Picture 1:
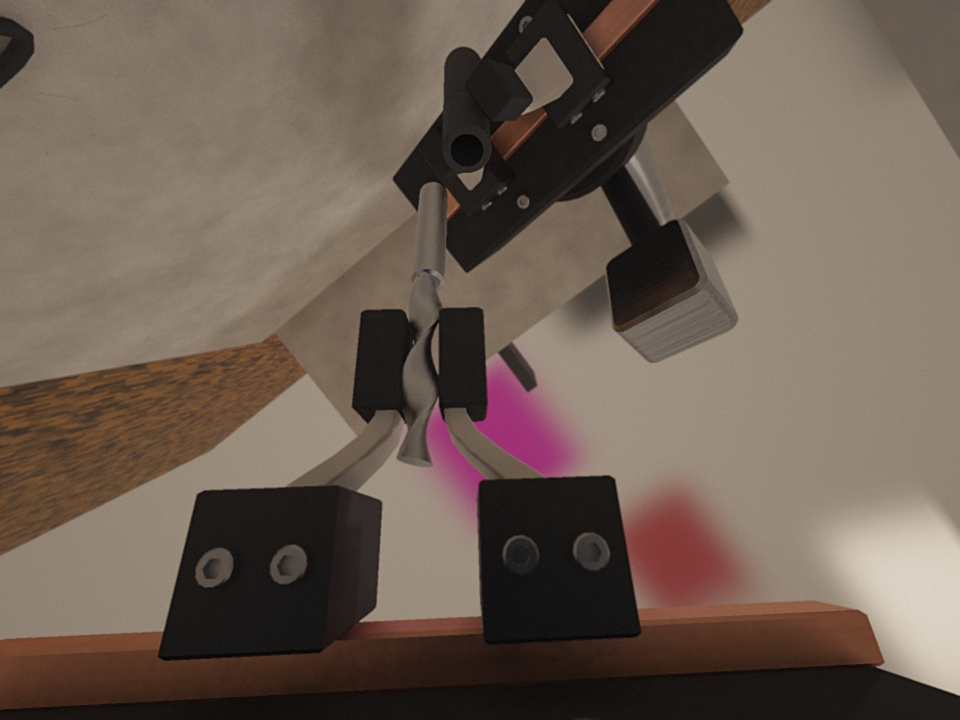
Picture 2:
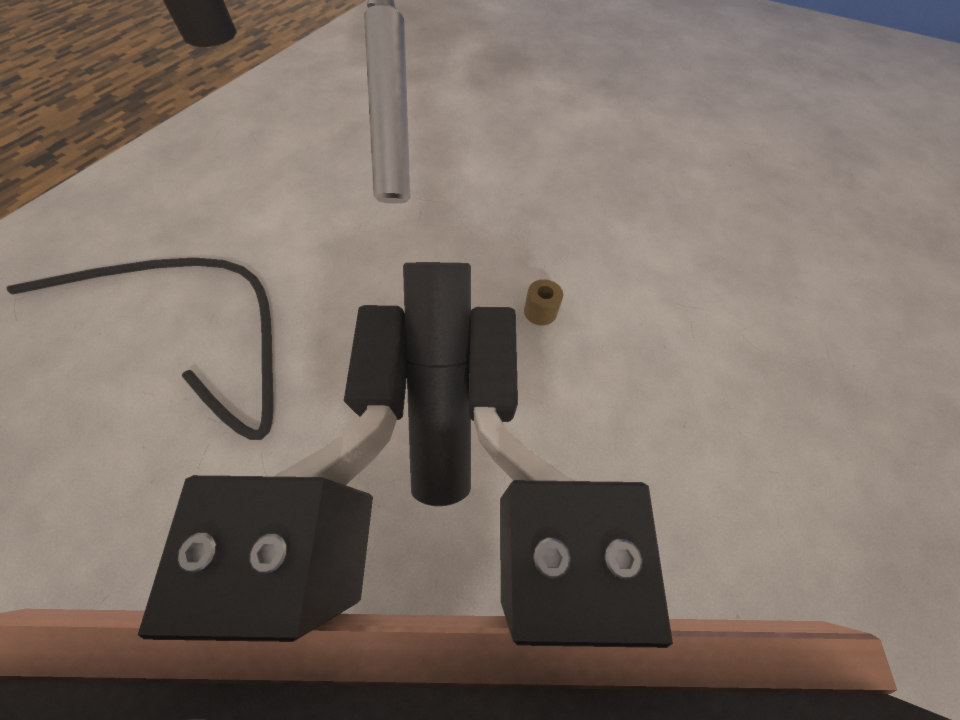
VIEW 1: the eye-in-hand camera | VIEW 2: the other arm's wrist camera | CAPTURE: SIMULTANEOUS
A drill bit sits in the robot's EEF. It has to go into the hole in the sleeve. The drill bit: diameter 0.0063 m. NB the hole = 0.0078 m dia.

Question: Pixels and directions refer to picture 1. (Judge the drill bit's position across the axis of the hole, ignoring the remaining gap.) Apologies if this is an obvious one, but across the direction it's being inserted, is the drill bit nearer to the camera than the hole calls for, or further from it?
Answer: further
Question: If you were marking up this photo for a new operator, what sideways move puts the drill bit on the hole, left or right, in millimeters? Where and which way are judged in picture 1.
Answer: Right, 8 mm
